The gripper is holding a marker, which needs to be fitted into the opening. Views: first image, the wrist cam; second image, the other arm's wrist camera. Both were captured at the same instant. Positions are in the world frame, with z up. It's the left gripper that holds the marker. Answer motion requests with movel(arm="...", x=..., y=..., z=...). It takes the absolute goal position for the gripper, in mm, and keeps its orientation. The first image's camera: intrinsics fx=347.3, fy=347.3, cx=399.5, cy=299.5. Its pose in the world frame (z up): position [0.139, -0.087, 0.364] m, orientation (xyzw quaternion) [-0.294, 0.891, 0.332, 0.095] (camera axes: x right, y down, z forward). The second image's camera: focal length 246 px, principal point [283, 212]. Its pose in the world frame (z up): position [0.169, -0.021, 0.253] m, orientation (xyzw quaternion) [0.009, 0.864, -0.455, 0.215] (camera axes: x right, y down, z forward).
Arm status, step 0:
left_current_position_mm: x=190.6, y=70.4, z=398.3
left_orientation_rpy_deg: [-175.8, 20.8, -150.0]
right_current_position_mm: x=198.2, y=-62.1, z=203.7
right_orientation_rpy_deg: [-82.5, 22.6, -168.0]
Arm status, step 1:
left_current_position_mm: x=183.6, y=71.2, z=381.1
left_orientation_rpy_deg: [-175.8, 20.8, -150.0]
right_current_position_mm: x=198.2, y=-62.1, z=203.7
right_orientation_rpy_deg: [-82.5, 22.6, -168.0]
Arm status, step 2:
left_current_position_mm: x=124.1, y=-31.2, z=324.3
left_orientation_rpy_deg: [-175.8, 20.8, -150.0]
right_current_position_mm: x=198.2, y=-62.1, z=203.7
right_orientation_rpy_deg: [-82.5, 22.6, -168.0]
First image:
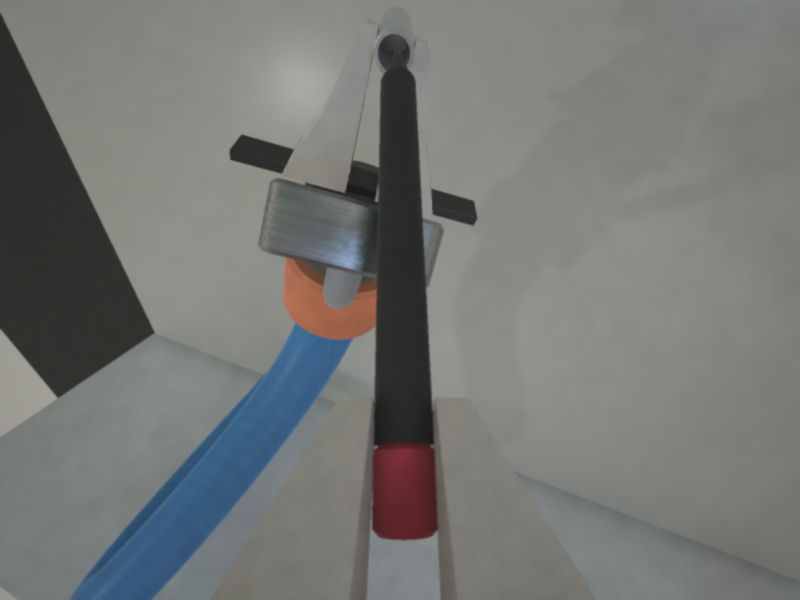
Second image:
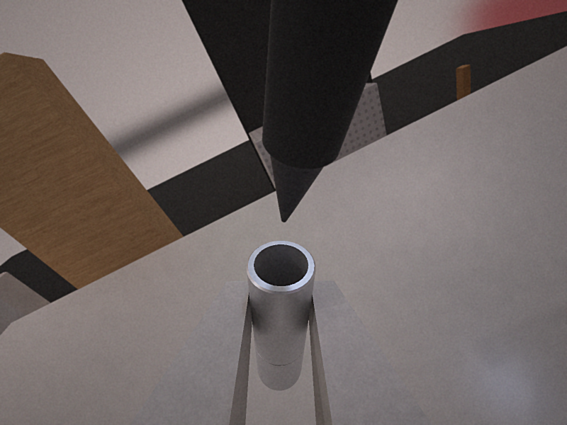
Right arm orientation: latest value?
[-82.5, 22.6, -168.0]
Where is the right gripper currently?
x=198.2, y=-62.1, z=203.7
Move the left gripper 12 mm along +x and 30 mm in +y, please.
movel(arm="left", x=136.1, y=-1.2, z=324.3)
